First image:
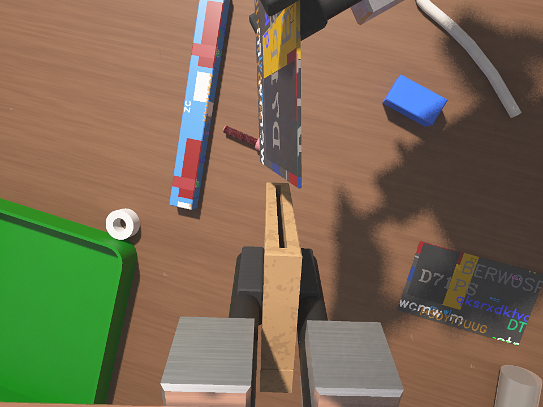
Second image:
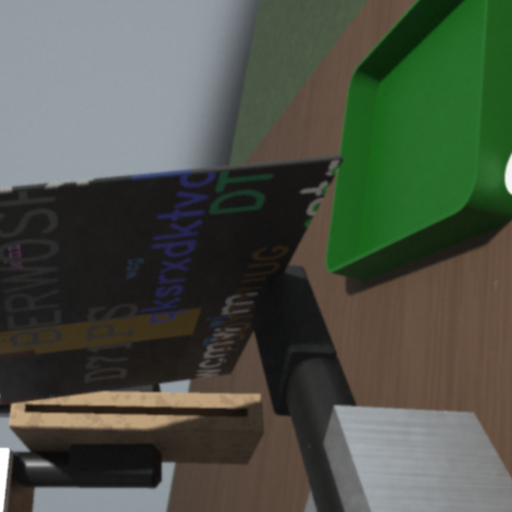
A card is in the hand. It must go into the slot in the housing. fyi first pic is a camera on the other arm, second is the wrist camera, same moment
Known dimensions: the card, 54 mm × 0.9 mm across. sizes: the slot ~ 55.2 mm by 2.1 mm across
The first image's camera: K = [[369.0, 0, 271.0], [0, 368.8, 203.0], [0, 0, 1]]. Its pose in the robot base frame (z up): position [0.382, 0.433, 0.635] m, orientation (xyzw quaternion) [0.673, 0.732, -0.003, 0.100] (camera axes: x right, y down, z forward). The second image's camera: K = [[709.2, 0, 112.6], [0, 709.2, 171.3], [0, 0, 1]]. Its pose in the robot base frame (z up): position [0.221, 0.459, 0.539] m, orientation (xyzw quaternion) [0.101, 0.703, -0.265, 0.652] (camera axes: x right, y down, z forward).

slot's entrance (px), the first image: (280,209)
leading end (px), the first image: (276,172)
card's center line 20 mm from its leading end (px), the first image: (274,104)
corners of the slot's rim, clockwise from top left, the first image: (275,185), (280,185), (287,247), (279,247)
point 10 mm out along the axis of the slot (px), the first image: (281,180)
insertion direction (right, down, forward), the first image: [-0.04, 0.94, 0.34]
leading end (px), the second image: (117,387)
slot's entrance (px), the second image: (135,410)
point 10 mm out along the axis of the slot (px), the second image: (133,400)
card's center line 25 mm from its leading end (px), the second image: (124,347)
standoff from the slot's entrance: 13 mm
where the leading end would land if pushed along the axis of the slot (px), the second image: (121,402)
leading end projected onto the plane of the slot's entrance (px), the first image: (274,213)

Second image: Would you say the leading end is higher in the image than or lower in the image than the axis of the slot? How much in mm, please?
2 mm higher

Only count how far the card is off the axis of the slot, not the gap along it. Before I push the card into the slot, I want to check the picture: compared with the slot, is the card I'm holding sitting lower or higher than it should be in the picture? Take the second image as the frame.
higher

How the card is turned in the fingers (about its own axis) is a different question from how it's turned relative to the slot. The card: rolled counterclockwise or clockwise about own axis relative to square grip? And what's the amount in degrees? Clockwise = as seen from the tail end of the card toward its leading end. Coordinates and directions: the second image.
10.7° counterclockwise

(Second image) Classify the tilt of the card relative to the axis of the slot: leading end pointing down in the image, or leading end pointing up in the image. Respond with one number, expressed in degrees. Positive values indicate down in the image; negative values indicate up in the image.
+3.7

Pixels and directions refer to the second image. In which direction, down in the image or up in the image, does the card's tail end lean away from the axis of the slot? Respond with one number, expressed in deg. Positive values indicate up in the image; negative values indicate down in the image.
+3.7

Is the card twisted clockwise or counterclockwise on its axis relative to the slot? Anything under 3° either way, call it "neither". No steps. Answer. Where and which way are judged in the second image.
counterclockwise

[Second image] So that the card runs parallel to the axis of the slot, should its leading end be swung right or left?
right

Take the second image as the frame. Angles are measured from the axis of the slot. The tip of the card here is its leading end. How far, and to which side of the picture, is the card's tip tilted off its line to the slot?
6.6° to the left

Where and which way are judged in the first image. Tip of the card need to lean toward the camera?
No

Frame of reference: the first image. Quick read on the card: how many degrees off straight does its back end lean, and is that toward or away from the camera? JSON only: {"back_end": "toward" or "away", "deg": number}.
{"back_end": "away", "deg": 6.3}

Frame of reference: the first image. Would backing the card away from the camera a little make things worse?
No

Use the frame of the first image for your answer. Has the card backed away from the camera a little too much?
No
